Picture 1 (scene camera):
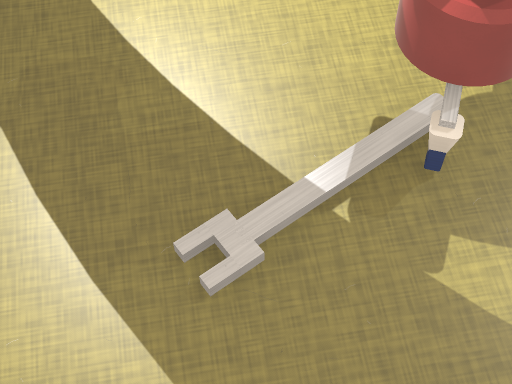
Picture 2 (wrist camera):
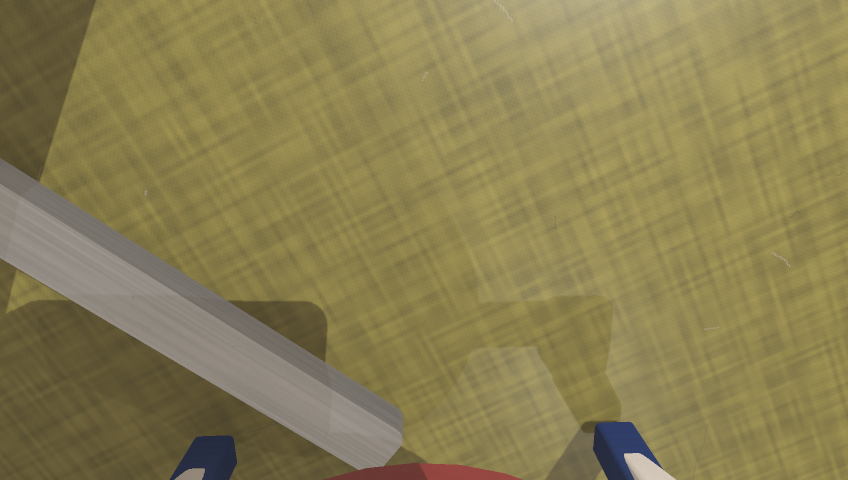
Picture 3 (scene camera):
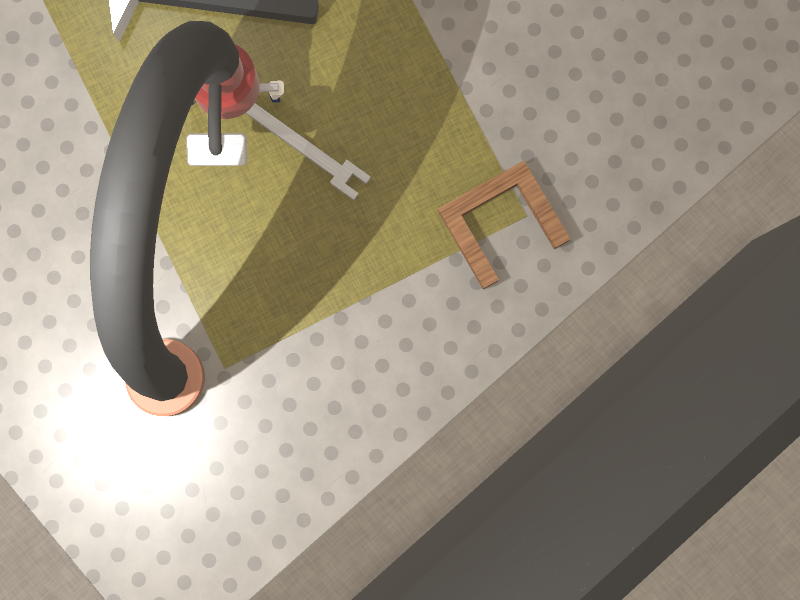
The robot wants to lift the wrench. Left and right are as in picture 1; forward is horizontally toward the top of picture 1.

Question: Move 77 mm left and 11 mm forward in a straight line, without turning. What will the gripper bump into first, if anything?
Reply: The wrench
